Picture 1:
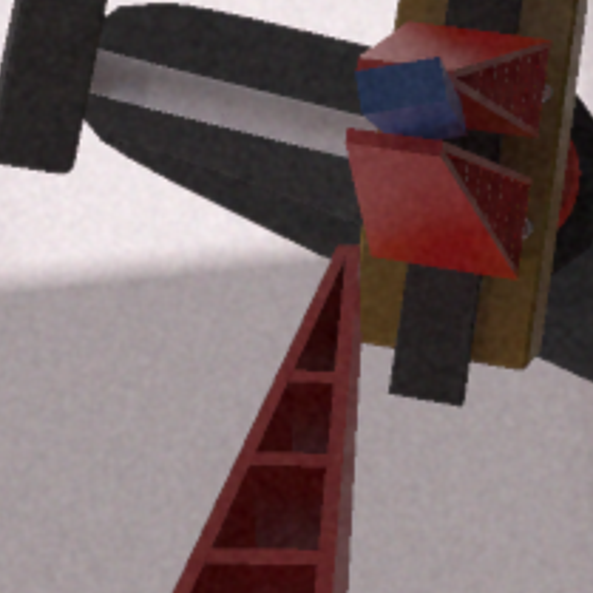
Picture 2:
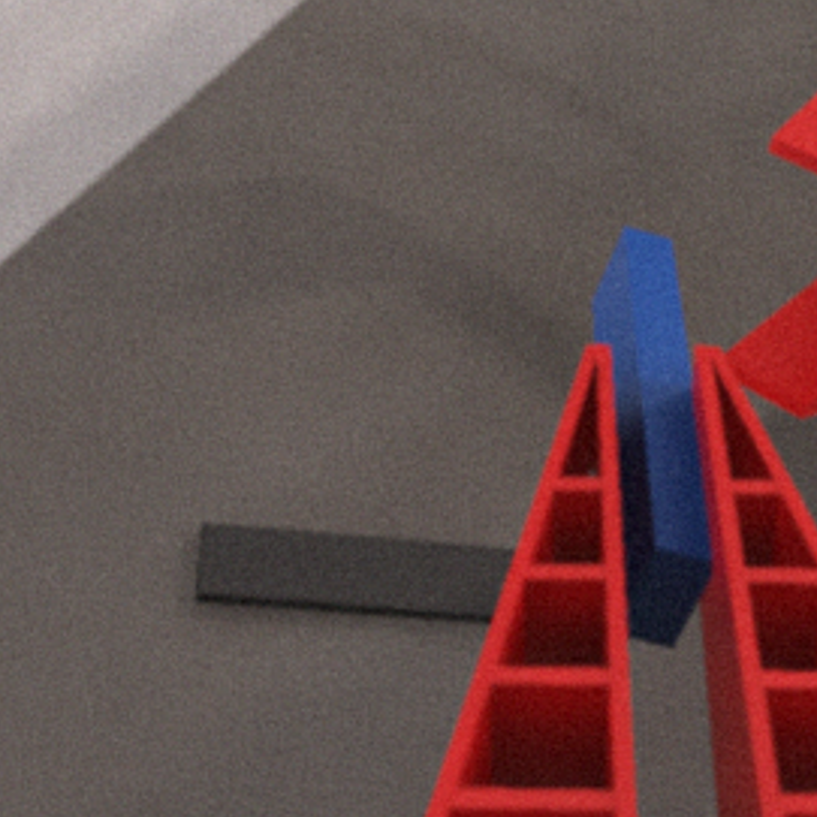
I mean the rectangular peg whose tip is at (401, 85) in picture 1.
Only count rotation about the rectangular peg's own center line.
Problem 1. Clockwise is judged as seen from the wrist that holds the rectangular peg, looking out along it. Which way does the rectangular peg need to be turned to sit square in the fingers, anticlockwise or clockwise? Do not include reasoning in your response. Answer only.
Anticlockwise
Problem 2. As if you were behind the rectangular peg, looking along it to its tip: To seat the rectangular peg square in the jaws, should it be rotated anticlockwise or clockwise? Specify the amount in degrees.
Anticlockwise, 18 degrees
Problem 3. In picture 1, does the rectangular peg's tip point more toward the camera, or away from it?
Toward
